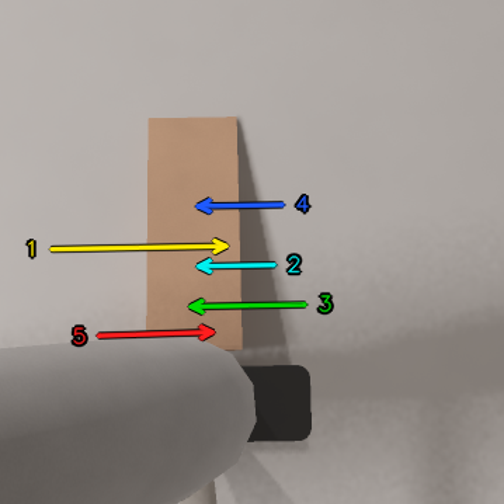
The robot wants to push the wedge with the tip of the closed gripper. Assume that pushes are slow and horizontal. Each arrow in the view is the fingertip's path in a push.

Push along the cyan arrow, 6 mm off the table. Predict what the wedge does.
It slides along with almost no turn.
